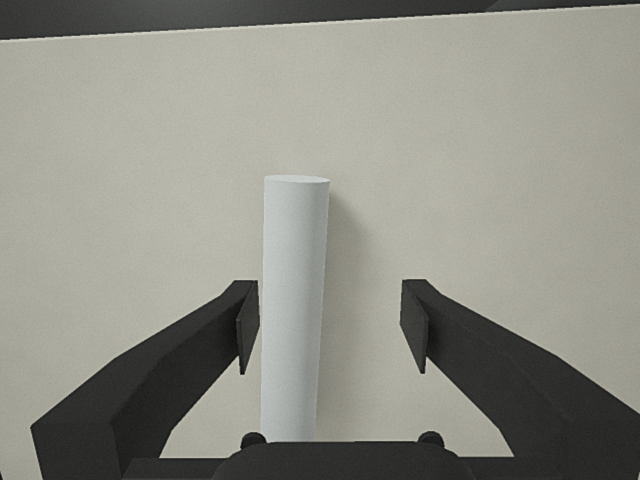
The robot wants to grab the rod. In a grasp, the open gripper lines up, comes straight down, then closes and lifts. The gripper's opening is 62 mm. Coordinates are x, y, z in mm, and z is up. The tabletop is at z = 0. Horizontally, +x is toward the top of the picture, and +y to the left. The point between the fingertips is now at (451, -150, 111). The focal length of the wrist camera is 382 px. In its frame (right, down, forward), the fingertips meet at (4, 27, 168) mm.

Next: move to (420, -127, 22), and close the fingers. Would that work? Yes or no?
Yes

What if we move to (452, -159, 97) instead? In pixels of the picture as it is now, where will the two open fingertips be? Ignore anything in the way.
(282, 288) and (413, 287)

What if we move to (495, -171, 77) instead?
(307, 192) and (433, 191)

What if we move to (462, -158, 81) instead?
(281, 256) and (403, 256)

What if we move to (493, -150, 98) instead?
(259, 202) and (398, 201)

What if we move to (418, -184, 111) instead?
(334, 368) and (468, 367)

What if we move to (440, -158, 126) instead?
(273, 341) and (425, 340)

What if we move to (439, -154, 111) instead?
(269, 325) and (407, 324)

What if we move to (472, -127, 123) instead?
(193, 265) and (350, 264)
